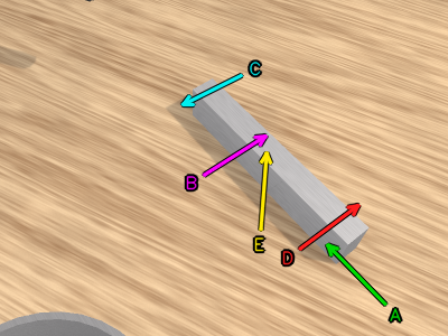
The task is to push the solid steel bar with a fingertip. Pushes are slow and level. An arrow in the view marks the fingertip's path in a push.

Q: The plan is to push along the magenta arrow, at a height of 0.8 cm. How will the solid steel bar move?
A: It slides, and turns clockwise by about 25° (seen from above).

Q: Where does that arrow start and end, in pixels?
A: From (204, 174) to (265, 136)
